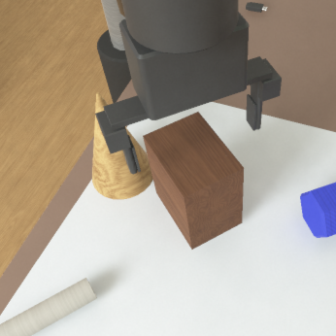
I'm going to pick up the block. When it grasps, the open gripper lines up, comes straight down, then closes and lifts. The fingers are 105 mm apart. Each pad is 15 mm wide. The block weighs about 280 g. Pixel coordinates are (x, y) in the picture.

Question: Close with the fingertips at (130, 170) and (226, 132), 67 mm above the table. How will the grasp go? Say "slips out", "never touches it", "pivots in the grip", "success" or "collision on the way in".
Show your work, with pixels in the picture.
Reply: Way in: clear.
The fingers overlap it by 28 mm from their tips.
Width at the pads: 61 mm
Once gripped, the pads press on it head-on.
Weight: about 280 g
Center of mass: (195, 181), 29 mm horizontally from the middle of where it's gripped
The pads can hold that.
Answer: success
